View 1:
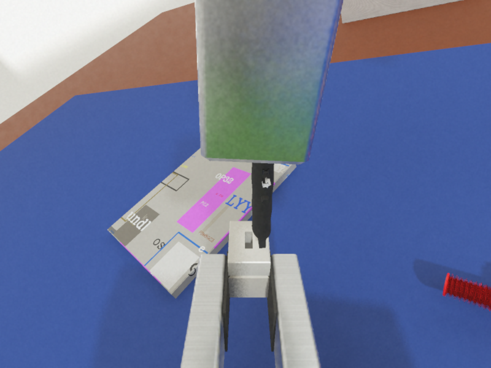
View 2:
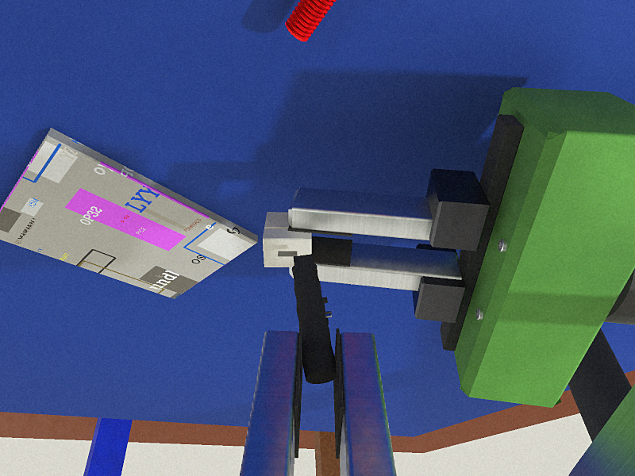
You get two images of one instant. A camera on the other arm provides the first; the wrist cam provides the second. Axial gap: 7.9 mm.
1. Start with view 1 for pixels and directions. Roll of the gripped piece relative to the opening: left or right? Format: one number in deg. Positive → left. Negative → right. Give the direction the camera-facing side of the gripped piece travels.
-5
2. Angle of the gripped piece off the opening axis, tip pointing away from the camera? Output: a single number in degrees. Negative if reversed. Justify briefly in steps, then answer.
Tip at x=260, y=239
30 mm back along its center line: x=262, y=174
If it were straight, that would be at x=264, y=167
The difference has a component of 6.8 px towards the camera
At about 2.21 px/mm, that's 6.8 / 2.21 = 3.1 mm
Its rear end leans asin(3.1 / 30) = 6° that way, so its tip points away from the camera
So: 6
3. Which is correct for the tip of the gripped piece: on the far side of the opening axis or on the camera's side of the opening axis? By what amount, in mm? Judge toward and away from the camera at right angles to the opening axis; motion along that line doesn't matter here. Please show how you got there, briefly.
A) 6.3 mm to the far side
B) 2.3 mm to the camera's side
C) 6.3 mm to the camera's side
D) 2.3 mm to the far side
View 1: tip at x=260, y=239, opening at x=248, y=239
View 2: tip at x=302, y=257, opening at x=287, y=253
Let g be the gap along the axis, d the offset away from view 1's camera, and s the offset to the right in view 1
s ≈ 4.3 mm
In view 1 it looks 0.3 mm out along the axis: 0.65 g + 0.76 d - 0.02 s = 0.3
In view 2 it looks 6.2 mm across the axis (right is positive): -1.0 d - 0.02 s = 6.2
Solving: g = 7.9 mm, d = -6.3 mm
So: C
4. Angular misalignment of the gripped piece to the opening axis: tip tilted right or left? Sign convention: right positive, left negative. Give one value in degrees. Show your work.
Tip at x=260, y=239
30 mm back along its center line: x=262, y=174
If it were straight, that would be at x=264, y=167
The difference has a component of 1.9 px left
At about 3.69 px/mm, that's 1.9 / 3.69 = 0.5 mm
Its rear end leans asin(0.5 / 30) = 1° that way, so its tip points right
So: 1
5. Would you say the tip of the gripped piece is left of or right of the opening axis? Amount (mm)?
right, 4.3 mm
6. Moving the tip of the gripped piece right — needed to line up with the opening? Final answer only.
no
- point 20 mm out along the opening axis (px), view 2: x=285, y=284
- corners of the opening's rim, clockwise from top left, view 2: x=277, y=250, x=297, y=251, x=297, y=256, x=277, y=256
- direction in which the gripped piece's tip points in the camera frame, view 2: [-0.12, -0.56, 0.82]
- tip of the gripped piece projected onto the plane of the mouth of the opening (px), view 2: x=302, y=246
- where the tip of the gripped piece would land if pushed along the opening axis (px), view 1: x=260, y=254
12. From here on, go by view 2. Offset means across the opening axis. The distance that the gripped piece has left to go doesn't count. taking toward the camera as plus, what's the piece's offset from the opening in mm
+4.2 mm
